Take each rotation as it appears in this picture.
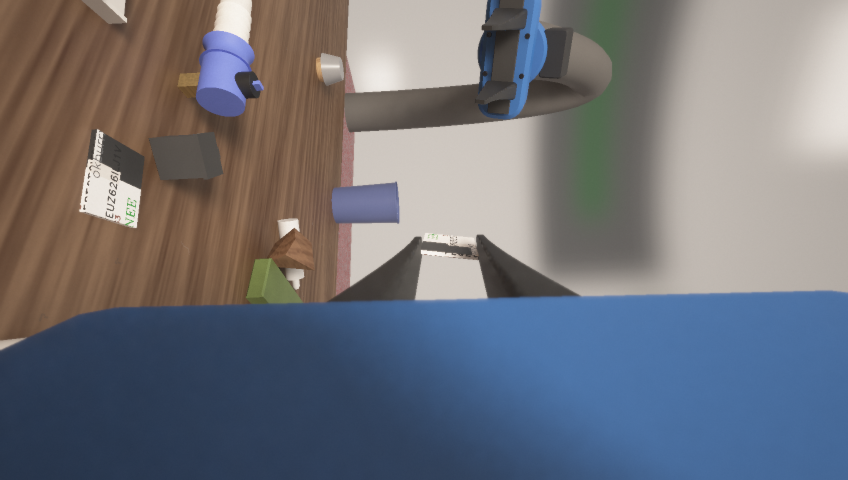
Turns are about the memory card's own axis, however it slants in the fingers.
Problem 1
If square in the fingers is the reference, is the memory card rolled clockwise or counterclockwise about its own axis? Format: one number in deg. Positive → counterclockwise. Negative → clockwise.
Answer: -8
